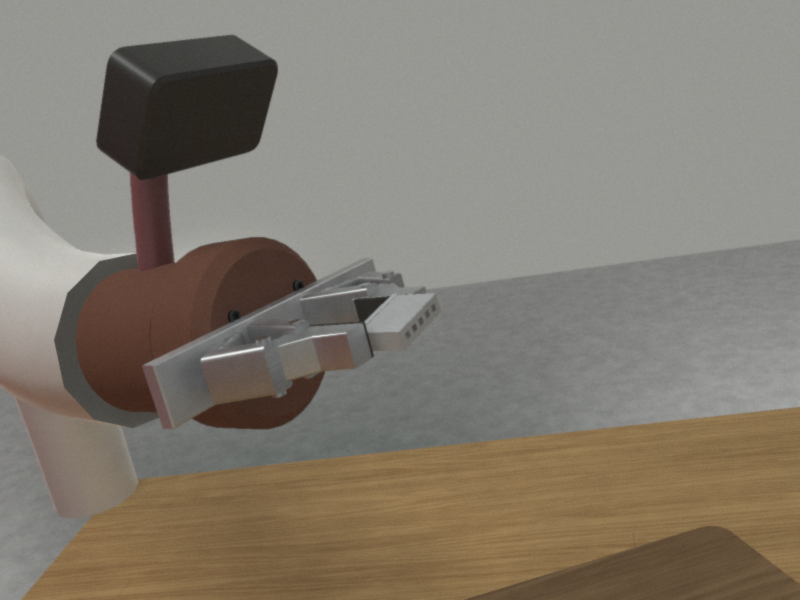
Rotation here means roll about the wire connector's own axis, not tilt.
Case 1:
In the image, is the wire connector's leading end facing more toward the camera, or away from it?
toward
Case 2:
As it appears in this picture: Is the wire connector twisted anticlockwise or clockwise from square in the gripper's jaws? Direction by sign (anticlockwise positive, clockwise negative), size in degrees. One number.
11
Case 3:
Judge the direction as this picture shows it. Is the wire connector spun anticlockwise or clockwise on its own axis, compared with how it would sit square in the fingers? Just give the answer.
anticlockwise
